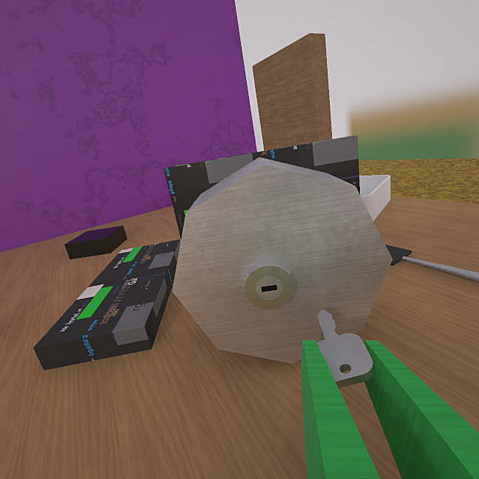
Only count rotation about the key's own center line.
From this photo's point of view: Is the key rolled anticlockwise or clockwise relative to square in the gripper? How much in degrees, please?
anticlockwise, 22°
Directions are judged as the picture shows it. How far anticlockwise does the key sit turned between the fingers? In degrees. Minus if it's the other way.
22
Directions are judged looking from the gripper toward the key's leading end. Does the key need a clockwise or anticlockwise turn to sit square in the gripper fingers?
clockwise
